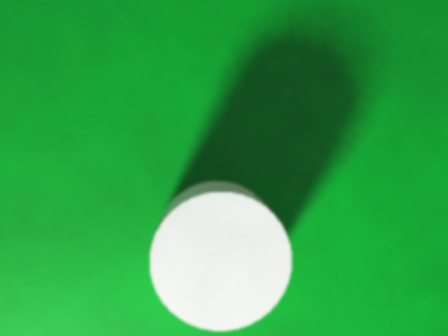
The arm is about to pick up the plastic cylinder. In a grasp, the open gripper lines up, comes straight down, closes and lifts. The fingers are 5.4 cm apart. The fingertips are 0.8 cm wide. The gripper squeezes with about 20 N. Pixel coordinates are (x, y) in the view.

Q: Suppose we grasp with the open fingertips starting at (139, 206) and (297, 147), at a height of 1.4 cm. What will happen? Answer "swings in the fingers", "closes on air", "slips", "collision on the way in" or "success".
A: slips
